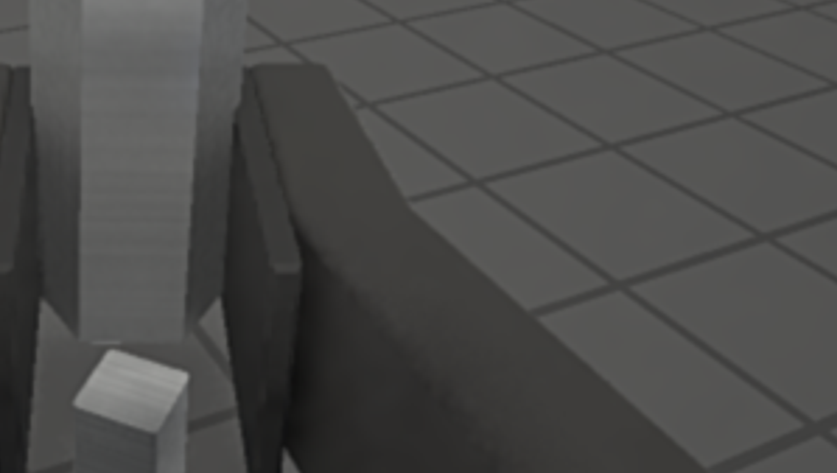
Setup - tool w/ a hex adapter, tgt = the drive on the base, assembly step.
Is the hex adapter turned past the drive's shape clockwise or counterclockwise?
counterclockwise

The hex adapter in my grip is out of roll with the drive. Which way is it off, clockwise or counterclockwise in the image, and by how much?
Counterclockwise, by 25°.

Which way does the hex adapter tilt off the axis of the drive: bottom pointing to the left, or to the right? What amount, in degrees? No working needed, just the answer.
Left, 1 degree

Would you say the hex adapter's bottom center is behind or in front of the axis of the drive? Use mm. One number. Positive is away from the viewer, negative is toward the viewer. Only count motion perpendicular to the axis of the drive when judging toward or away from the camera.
1.4

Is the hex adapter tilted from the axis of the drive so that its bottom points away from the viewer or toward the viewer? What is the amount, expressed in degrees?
Toward, 1 degree
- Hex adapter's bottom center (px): (128,290)
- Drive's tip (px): (131,389)
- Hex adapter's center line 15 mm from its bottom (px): (133,161)
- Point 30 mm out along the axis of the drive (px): (135,141)
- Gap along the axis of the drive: 11.8 mm
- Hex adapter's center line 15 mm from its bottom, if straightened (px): (130,163)
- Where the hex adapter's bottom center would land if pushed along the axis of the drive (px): (127,379)
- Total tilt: 1 degree
